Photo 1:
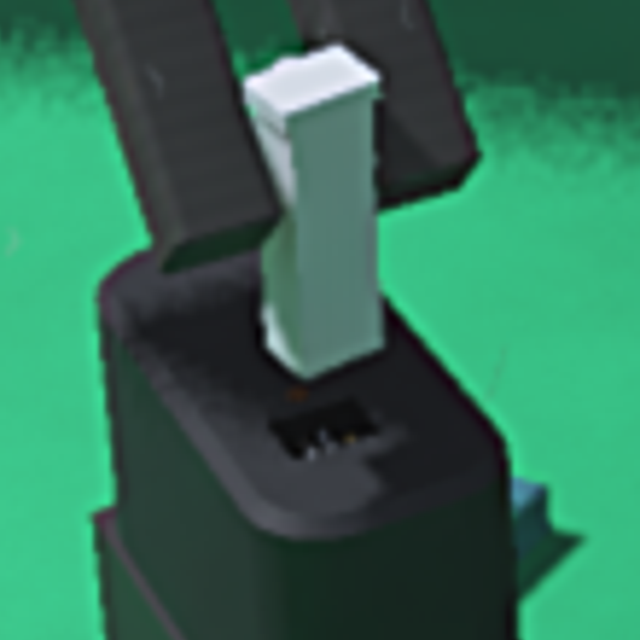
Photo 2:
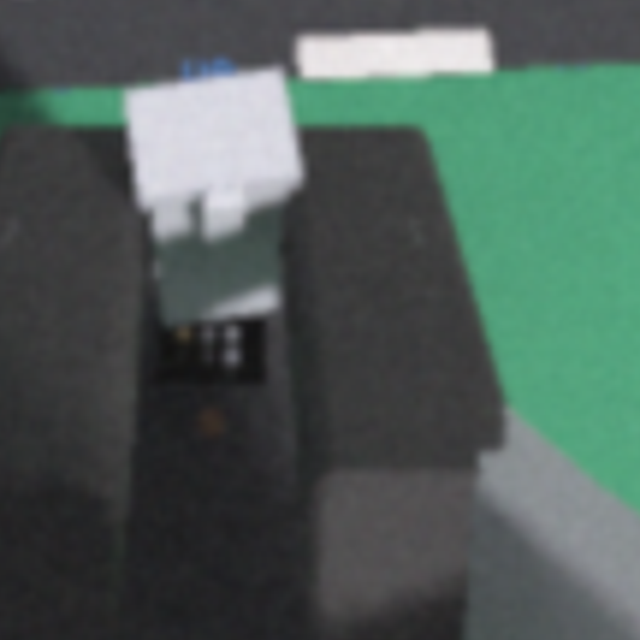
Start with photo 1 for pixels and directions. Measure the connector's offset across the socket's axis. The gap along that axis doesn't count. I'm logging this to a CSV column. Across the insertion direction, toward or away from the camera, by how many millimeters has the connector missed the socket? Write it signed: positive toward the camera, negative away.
2.6
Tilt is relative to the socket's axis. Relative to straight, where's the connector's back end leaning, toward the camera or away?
It's leaning toward the camera.
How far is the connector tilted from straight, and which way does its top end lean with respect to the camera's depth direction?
3 degrees, top end toward the camera
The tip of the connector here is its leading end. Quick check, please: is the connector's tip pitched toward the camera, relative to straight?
No
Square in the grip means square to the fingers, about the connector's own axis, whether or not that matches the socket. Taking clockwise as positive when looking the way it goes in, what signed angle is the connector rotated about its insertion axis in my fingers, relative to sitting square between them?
-9°
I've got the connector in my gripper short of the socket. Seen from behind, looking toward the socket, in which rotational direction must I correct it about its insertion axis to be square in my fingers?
Clockwise
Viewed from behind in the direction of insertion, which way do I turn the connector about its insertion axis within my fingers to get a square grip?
Clockwise
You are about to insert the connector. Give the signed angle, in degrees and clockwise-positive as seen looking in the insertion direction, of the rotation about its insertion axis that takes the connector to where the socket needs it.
+9°
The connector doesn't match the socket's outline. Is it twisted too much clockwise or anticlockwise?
anticlockwise
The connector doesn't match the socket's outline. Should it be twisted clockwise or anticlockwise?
clockwise
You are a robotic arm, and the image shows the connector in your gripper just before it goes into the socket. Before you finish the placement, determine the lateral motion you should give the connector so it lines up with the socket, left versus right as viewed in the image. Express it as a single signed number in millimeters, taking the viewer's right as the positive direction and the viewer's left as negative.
-0.7 mm
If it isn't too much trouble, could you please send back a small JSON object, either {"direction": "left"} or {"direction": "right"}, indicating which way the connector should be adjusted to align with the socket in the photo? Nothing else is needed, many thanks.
{"direction": "left"}
